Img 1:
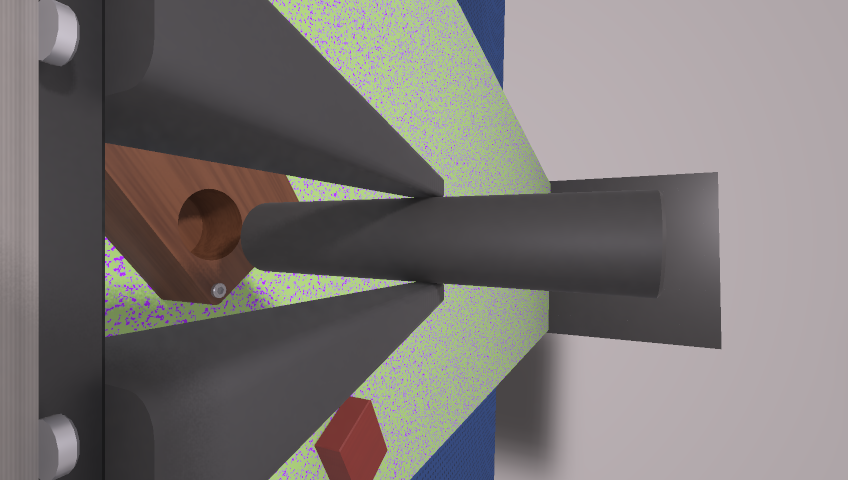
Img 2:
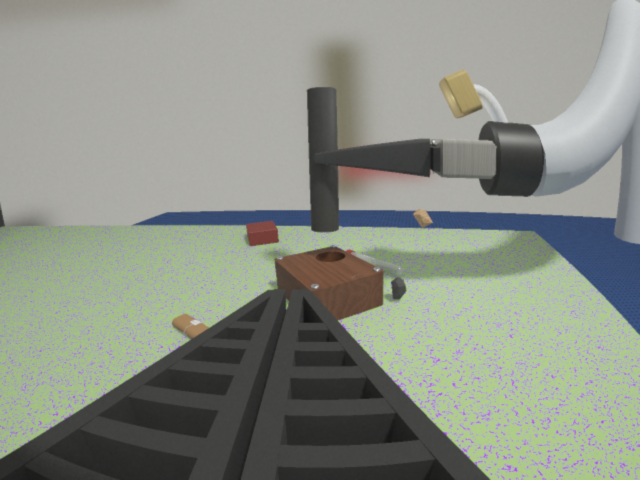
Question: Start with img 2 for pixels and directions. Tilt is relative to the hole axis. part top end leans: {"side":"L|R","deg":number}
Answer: {"side":"R","deg":2}
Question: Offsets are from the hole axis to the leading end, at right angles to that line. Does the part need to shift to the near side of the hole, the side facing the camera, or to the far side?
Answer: near
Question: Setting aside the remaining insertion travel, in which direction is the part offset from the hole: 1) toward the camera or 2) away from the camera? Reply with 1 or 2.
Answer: 2
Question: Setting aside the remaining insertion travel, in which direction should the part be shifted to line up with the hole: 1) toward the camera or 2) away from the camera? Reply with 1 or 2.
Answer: 1
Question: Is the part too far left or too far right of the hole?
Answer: left
